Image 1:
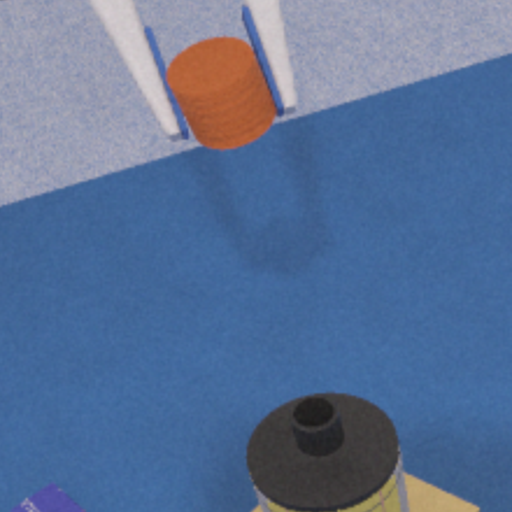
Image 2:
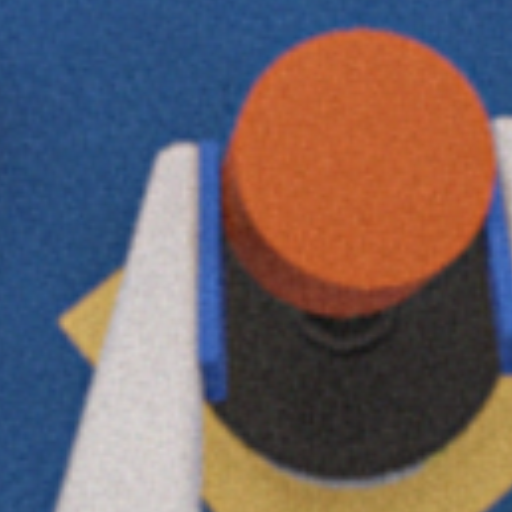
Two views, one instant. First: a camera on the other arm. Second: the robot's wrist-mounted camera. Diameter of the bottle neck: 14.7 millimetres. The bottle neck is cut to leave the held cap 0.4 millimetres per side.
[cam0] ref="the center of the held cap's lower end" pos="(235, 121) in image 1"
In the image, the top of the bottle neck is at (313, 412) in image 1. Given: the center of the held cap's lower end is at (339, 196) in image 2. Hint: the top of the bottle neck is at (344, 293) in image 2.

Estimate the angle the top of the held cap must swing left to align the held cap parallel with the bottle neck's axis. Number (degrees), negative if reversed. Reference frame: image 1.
-9.5
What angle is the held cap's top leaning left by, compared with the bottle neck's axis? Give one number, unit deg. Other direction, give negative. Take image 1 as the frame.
9.5
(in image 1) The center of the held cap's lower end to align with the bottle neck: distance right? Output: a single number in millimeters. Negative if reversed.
1.5
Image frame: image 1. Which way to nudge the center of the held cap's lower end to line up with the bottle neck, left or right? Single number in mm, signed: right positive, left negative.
1.5
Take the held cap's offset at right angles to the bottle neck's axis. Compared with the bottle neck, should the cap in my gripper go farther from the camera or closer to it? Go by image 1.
It should go closer to the camera.
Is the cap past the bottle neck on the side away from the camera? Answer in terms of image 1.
Yes
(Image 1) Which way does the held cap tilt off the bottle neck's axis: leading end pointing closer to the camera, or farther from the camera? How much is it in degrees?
2.0° farther
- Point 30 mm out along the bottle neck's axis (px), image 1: (295, 336)
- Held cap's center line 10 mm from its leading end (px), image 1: (217, 81)
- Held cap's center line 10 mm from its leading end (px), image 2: (358, 168)
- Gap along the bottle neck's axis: 91.4 mm
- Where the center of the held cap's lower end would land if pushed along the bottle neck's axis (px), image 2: (354, 327)
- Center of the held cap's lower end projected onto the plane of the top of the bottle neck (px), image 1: (306, 402)
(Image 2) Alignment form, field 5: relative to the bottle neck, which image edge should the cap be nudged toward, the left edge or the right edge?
Left edge
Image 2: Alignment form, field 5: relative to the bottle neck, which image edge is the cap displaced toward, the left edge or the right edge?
Right edge
